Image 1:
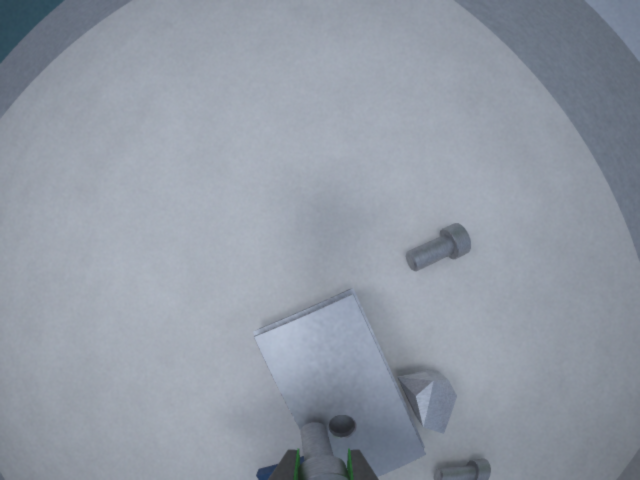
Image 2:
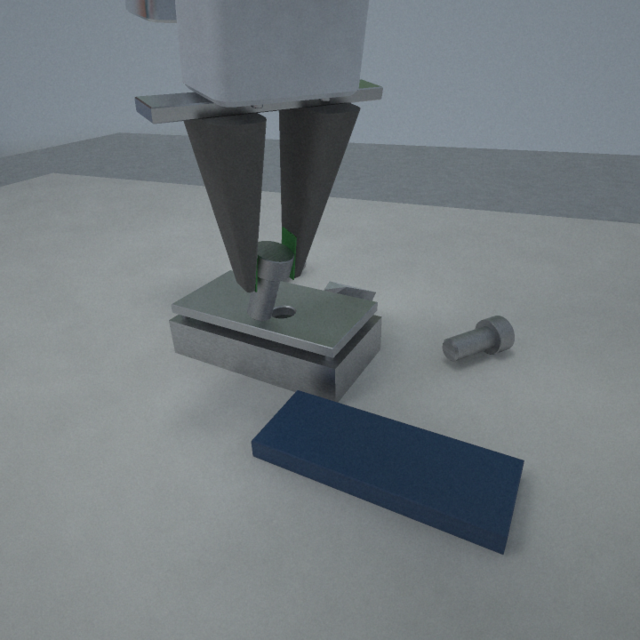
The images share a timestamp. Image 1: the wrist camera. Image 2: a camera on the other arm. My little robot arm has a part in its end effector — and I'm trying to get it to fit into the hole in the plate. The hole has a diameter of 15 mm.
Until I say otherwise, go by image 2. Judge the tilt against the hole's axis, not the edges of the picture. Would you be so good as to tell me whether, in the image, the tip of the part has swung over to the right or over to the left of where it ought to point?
It has swung 15° over to the left.

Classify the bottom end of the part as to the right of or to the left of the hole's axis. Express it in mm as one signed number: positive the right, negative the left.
-14

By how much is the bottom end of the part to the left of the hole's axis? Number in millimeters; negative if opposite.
14

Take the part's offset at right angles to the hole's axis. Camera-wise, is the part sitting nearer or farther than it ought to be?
nearer

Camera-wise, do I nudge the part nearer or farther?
farther

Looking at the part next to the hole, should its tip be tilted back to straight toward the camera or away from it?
Its tip should be tilted back toward the camera.

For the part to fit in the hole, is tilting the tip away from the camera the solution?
No
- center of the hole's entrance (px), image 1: (341, 427)
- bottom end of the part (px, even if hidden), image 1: (313, 430)
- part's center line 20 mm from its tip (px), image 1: (318, 454)
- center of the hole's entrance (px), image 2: (282, 311)
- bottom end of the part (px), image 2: (259, 314)
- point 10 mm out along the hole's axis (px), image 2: (281, 297)
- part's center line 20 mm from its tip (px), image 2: (265, 286)
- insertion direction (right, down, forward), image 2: [0.03, 0.87, 0.49]
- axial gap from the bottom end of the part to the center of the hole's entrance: 4 mm
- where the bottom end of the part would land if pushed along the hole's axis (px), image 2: (259, 320)
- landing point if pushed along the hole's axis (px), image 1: (313, 427)

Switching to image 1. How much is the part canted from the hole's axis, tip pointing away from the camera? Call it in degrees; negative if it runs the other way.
-15

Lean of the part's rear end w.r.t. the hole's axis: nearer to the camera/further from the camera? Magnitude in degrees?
15 degrees further
